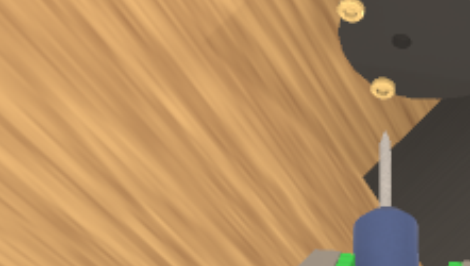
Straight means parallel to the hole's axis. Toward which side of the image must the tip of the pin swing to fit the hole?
Right
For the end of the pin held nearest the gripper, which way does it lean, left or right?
right
